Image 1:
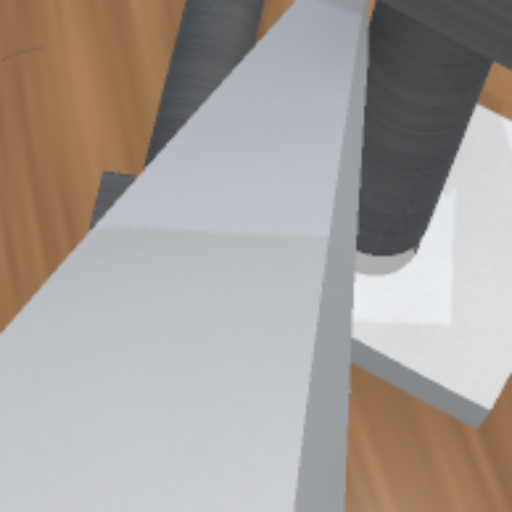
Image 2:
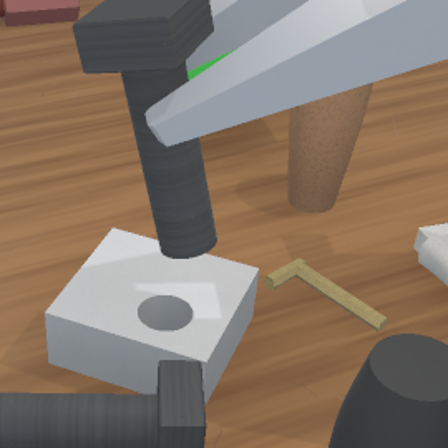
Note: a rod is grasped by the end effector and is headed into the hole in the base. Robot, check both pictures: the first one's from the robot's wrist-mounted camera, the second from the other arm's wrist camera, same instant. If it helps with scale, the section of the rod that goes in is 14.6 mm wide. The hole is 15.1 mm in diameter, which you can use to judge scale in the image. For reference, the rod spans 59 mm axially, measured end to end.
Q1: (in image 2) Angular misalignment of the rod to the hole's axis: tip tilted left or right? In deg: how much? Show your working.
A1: Tip at [188, 243]
50 mm back along its center line: [148, 44]
If it were straight, that would be at [202, 51]
The difference has a component of 54.2 px left
At about 4.64 px/mm, that's 54.2 / 4.64 = 11.7 mm
Its upper end leans asin(11.7 / 50) = 14° that way, so its tip points right
Answer: 14 degrees right
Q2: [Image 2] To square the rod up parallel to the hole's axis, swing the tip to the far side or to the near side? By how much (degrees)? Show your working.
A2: If it were straight, the rod would be seen about 54° from end-on
It's seen about 61° from end-on
Its upper end leans 61 - 54 = 7° to the far side, so its tip points to the near side
Answer: 7 degrees to the far side
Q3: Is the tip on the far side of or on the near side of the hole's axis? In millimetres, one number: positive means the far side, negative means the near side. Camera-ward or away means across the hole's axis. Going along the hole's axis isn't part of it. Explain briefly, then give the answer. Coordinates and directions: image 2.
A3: Image 2: tip at [188, 243], hole at [165, 312]
Image 1: tip at [376, 211], hole at [374, 231]
Let g be the gap along the axis, d the offset away from image 2's camera, and s the offset to the right in image 2
s ≈ 5.0 mm
In image 2 it looks 17.5 mm out along the axis: 0.76 g + 0.65 d - 0.01 s = 17.5
In image 1 it looks 0.2 mm across the axis (right is positive): 0.99 d - 0.13 s = 0.2
Solving: g = 22.4 mm, d = 0.9 mm
Answer: 0.9
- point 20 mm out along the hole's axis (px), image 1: [376, 184]
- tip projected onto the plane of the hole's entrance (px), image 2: [184, 311]
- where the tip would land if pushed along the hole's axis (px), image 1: [374, 261]
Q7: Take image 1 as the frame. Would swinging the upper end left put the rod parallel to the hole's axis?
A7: yes
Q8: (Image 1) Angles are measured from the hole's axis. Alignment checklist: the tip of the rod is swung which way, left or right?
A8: left
